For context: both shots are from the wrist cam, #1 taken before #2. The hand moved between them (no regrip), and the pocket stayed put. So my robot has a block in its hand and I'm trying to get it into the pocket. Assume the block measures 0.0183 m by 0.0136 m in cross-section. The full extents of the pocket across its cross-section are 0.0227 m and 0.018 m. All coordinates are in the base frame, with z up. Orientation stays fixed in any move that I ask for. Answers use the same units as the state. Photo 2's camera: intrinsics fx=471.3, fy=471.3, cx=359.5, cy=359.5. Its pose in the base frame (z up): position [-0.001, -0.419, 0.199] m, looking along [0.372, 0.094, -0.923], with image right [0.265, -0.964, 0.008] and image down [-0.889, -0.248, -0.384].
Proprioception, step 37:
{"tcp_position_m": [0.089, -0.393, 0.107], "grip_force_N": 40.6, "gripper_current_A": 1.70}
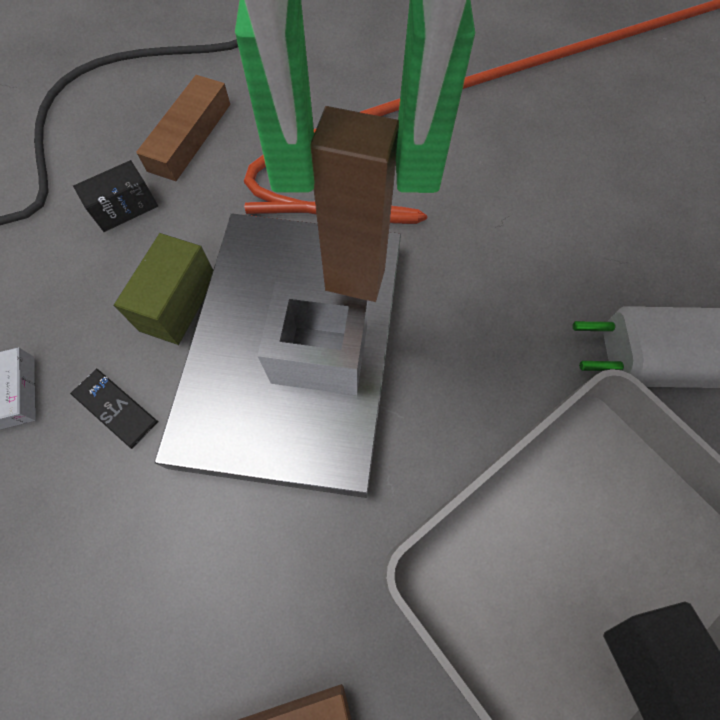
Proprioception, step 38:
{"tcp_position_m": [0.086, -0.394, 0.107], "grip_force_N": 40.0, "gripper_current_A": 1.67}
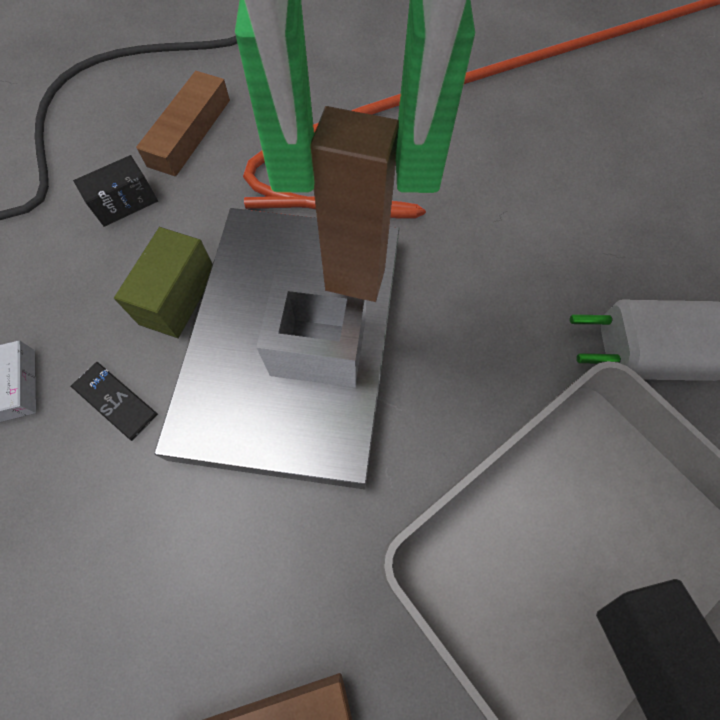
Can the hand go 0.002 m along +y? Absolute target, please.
[0.086, -0.392, 0.107]

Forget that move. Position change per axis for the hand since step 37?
[-0.003, -0.001, 0.000]

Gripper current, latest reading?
1.67 A

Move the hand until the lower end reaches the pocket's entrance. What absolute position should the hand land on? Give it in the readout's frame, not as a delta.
[0.074, -0.381, 0.095]
